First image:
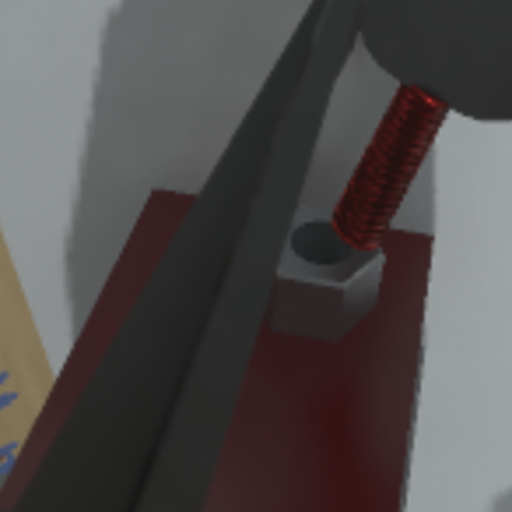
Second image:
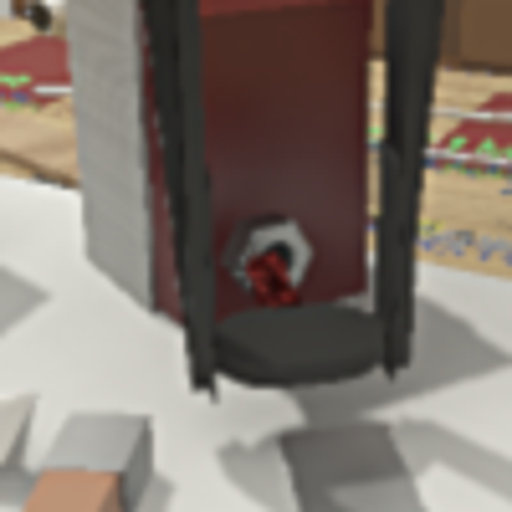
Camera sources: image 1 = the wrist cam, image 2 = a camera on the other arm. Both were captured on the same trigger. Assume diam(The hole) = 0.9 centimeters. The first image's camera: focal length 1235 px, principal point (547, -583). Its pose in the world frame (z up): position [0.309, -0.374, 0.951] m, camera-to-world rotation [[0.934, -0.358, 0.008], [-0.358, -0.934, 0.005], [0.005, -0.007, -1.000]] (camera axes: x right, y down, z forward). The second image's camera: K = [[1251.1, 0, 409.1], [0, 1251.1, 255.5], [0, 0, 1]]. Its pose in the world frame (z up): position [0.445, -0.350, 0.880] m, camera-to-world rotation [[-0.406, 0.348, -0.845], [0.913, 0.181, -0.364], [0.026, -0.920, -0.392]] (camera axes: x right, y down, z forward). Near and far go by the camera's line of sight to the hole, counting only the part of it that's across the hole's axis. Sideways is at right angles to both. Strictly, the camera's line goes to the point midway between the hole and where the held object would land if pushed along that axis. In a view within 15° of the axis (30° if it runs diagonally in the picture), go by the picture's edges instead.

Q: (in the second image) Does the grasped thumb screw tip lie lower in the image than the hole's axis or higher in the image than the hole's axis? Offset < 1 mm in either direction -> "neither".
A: Lower
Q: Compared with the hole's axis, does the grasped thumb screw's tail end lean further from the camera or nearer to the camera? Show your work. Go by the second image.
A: Tip at (264, 269)
30 mm back along its center line: (295, 337)
If it were straight, that would be at (345, 325)
The difference has a component of 28.2 px nearer to the camera
At about 4.2 px/mm, that's 28.2 / 4.2 = 6.7 mm
Its tail end leans asin(6.7 / 30) = 13° that way, so its tip points further from the camera
=> Nearer
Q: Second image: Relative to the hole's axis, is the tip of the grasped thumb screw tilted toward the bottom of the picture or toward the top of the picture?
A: Up
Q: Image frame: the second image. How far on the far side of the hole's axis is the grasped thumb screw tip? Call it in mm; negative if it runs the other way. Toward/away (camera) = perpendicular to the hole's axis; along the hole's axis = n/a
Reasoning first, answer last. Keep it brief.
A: The second image: tip at (264, 269), hole at (276, 261)
The first image: tip at (354, 230), hole at (322, 242)
Let g be the gap along the axis, d the offset away from the second image's camera, and s the offset downward in the second image
s ≈ 2.6 mm
In the second image it looks -1.1 mm out along the axis: 0.6 g + 0.8 d - 0.01 s = -1.1
In the first image it looks 1.8 mm out along the axis: 0.83 g + 0.4 d + 0.39 s = 1.8
Solving: g = 2.5 mm, d = -3.2 mm
=> -3.2
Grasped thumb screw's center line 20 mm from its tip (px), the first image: (423, 99)
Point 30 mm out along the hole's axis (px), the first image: (359, 27)
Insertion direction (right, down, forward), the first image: [-0.17, 0.99, -0.01]
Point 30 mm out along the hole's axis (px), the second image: (356, 315)
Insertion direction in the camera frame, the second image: [-0.58, -0.33, 0.74]
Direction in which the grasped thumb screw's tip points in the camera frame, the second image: [-0.29, -0.40, 0.87]
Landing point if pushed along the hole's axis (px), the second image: (258, 265)
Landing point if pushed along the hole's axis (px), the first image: (351, 247)
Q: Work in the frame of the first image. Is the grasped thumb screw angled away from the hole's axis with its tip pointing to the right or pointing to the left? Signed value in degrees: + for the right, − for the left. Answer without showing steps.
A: -19
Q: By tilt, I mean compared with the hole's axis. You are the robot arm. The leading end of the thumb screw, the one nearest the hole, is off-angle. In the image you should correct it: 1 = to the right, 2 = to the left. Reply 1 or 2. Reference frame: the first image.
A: 1
